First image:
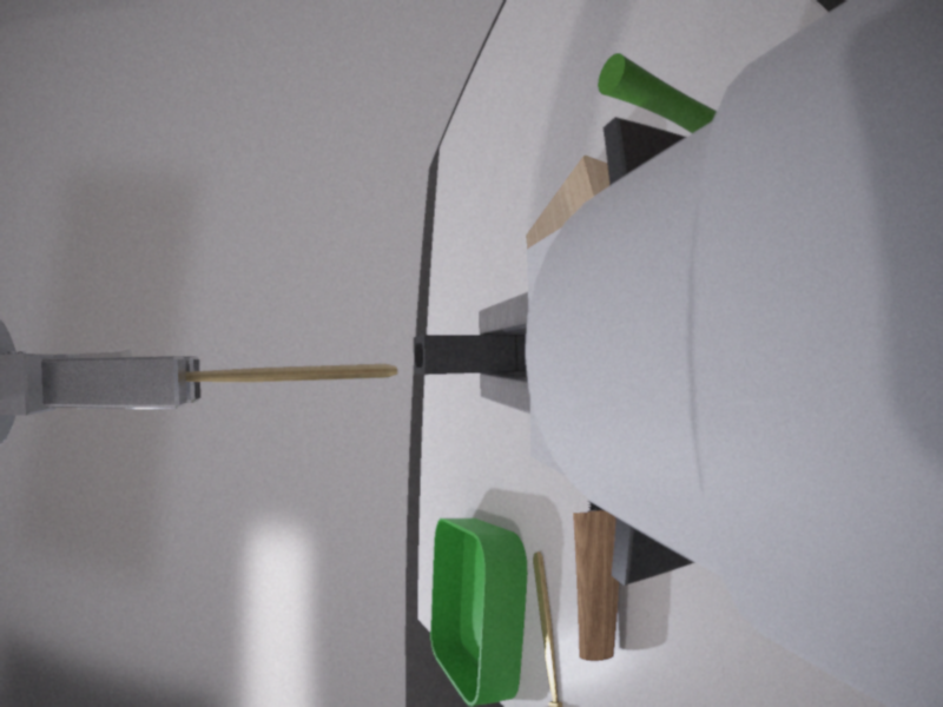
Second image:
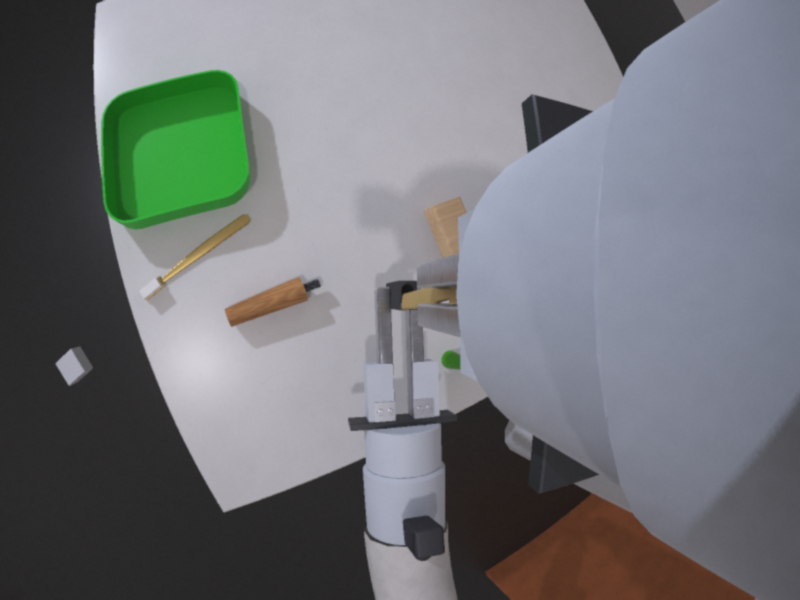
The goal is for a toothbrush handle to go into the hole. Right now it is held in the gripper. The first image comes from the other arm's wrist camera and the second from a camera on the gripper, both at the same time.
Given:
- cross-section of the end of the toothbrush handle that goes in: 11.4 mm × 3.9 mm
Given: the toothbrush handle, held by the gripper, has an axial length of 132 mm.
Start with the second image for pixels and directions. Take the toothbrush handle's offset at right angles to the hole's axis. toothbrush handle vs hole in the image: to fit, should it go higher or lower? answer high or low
high

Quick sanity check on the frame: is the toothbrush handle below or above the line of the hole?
Below

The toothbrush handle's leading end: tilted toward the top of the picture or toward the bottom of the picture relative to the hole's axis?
down

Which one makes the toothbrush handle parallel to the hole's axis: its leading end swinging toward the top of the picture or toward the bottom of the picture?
up

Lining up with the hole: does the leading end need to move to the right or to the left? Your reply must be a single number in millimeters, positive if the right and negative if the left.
5.4

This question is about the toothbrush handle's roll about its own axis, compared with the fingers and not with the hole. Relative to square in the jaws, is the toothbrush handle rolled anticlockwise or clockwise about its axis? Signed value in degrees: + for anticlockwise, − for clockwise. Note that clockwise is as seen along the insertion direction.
-9
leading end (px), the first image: (396, 370)
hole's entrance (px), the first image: (418, 355)
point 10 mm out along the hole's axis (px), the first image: (393, 355)
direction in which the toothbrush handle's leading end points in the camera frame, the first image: [0.96, -0.03, 0.27]
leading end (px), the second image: (403, 301)
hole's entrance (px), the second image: (407, 295)
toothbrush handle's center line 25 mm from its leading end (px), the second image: (411, 300)
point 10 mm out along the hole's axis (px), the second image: (410, 295)
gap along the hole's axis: 9.5 mm
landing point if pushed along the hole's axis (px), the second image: (400, 301)
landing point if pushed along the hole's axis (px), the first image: (421, 369)

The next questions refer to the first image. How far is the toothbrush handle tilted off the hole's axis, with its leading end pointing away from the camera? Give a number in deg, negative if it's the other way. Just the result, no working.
-3

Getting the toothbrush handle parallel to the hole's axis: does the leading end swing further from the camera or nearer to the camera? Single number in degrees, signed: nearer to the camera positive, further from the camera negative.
-3

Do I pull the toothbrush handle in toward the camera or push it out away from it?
Push it out away from the camera, 4.6 mm.

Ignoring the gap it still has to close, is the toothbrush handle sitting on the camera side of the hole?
Yes
